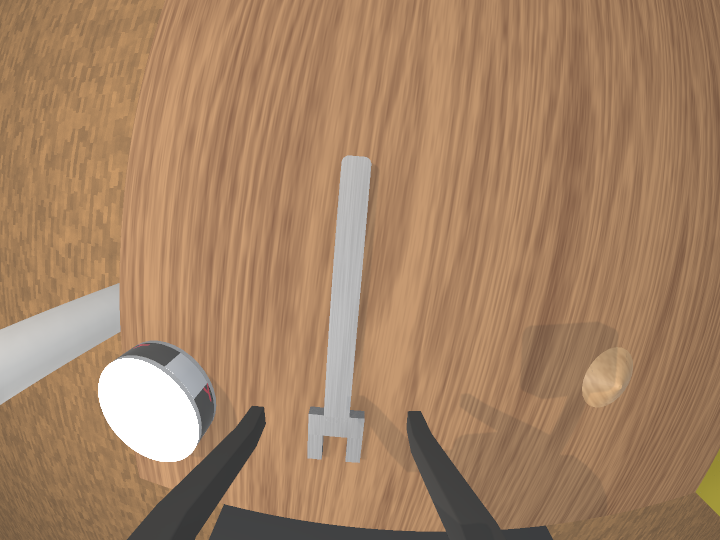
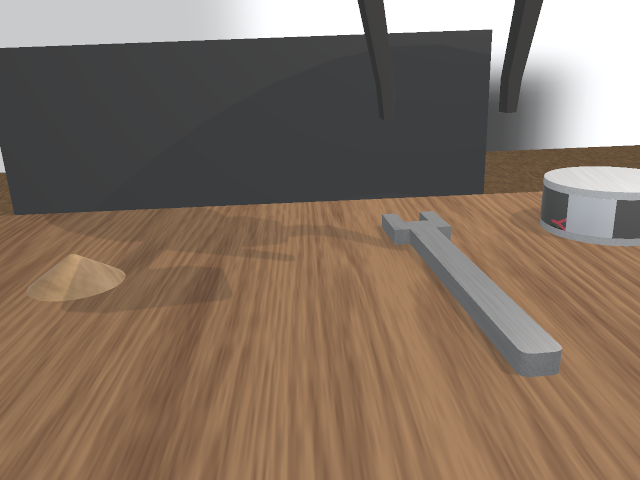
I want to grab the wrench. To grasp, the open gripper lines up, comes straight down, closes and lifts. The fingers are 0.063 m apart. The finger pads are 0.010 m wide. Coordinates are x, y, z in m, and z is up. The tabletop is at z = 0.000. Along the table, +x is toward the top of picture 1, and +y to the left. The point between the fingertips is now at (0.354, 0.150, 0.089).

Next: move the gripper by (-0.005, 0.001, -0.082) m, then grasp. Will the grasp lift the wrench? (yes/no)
yes

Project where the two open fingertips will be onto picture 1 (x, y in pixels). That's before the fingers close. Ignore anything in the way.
(294, 355) and (391, 357)
